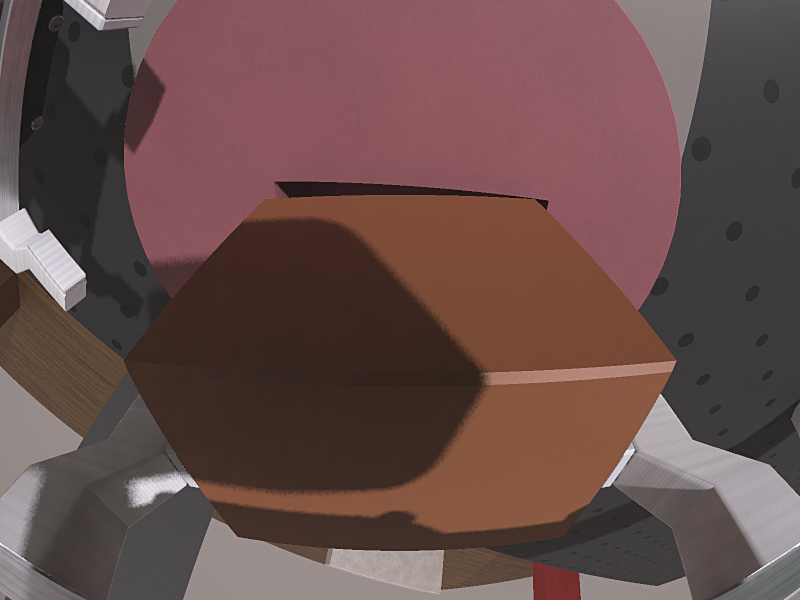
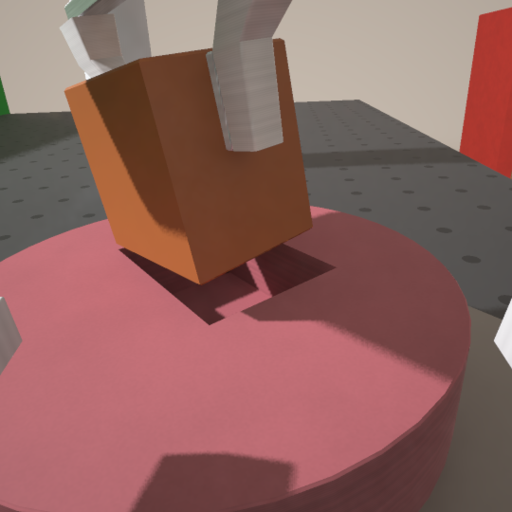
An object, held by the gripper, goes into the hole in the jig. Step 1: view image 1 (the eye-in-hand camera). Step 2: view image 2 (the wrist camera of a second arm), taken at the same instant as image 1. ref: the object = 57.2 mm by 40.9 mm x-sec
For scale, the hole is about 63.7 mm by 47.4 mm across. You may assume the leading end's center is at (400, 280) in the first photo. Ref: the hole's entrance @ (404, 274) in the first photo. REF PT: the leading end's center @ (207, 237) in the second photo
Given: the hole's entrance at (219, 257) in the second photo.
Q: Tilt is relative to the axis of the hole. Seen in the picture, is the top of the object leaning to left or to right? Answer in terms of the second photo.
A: left
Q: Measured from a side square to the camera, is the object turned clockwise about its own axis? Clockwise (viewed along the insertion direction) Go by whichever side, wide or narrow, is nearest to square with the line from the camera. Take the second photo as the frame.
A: No
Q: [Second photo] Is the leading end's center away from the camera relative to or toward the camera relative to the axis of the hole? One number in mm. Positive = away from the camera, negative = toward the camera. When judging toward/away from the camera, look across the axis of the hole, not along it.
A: -2.2
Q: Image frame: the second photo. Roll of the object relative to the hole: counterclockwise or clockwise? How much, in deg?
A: Counterclockwise, 2 degrees
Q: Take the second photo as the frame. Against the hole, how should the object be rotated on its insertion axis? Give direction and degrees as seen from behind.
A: Clockwise 2°
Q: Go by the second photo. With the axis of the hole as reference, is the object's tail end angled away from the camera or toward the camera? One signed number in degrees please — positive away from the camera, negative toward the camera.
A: 3
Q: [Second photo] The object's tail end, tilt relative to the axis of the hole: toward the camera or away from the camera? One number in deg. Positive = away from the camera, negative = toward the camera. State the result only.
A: 3
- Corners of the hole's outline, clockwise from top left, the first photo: (273, 181), (548, 200), (509, 351), (297, 330)
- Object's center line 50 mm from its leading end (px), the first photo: (400, 475)
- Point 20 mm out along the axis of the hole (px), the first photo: (394, 326)
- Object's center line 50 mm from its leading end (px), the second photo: (166, 77)
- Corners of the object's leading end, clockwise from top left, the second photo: (119, 245), (210, 208), (309, 229), (201, 285)
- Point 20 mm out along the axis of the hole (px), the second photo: (214, 202)
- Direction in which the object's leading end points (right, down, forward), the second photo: [0.19, 0.91, 0.36]
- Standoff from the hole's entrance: 8.7 mm
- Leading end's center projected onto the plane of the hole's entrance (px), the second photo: (209, 261)
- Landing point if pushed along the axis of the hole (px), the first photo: (404, 260)
